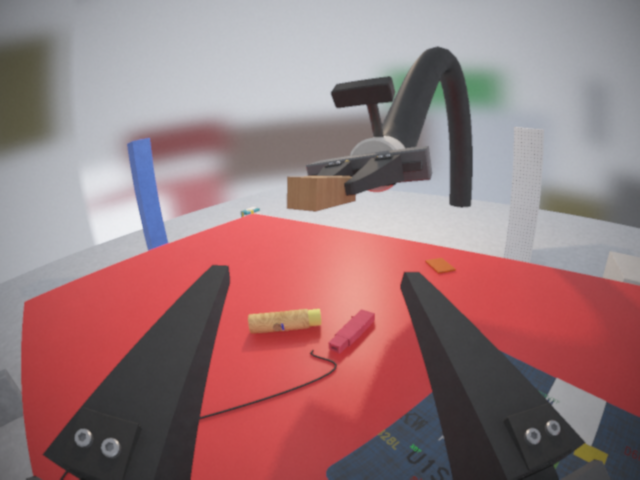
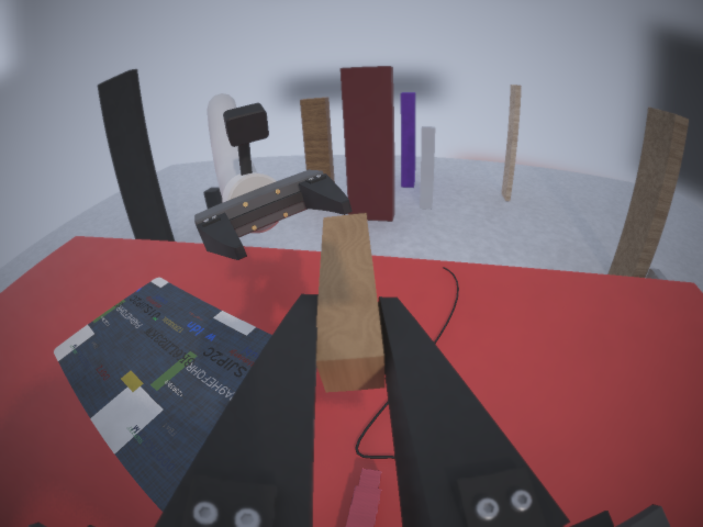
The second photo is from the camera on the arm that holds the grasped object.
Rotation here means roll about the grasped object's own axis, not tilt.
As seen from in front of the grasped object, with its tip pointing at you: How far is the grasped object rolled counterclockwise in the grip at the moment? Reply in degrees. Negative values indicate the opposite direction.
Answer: -10

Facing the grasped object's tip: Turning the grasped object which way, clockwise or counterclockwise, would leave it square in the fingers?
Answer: counterclockwise

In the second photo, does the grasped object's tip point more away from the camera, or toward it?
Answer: away

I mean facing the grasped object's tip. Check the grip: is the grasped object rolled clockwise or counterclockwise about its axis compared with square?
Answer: clockwise
